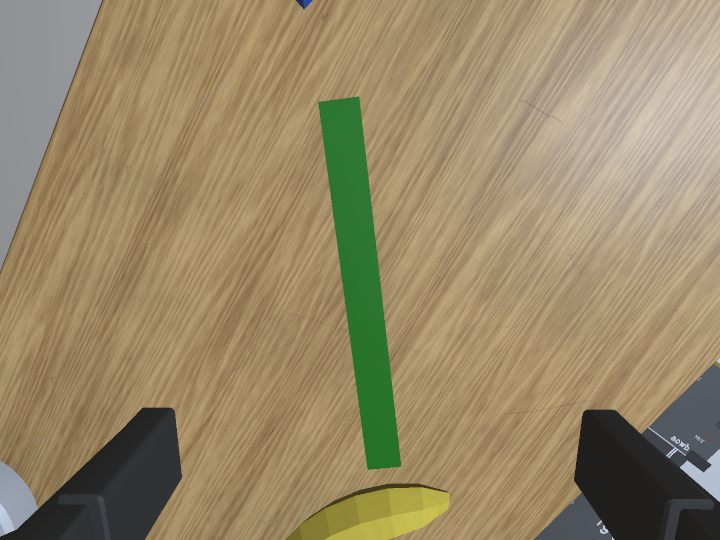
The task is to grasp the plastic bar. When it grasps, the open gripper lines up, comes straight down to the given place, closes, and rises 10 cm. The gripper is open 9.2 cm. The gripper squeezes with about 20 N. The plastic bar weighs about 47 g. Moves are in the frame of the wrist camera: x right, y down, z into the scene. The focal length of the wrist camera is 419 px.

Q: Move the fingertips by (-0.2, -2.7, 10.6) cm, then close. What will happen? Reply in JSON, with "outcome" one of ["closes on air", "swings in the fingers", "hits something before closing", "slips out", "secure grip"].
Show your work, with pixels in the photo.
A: Open fingertips: (268, 297) and (458, 298)
Their height above the table: 1.9 cm
Way in: clear.
Between the pads: nothing. They close 0.5 cm short of it.
Answer: {"outcome": "closes on air"}

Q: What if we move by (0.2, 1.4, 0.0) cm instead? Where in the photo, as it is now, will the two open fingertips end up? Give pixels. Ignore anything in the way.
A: (189, 503) and (586, 506)

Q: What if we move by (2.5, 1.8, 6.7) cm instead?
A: (315, 419) and (551, 421)
